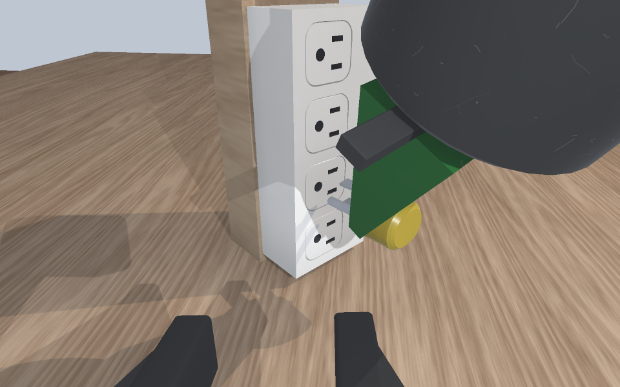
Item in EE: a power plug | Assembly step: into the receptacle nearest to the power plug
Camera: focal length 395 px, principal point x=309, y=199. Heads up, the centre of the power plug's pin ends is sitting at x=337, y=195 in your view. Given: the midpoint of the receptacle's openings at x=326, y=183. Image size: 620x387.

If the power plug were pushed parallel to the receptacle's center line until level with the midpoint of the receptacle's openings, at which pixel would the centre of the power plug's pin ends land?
x=326, y=189
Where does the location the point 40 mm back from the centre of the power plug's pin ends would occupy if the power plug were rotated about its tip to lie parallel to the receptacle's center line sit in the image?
x=396, y=224
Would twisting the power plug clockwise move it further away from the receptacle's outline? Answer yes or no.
No
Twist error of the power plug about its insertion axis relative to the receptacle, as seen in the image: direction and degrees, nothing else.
counterclockwise 9°
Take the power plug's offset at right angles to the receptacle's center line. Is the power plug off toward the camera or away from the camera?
away from the camera
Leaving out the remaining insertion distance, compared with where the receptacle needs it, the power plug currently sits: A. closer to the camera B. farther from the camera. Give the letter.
B
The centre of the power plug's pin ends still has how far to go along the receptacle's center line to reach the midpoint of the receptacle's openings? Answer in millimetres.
9.0 mm
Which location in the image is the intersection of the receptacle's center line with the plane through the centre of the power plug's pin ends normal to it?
x=337, y=189
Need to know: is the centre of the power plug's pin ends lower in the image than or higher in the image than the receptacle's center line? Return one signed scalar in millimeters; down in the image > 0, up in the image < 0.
3.1
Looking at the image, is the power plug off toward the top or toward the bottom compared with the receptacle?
It's off toward the bottom of the image.
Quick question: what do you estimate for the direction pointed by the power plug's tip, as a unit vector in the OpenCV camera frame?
[-0.66, -0.34, 0.67]
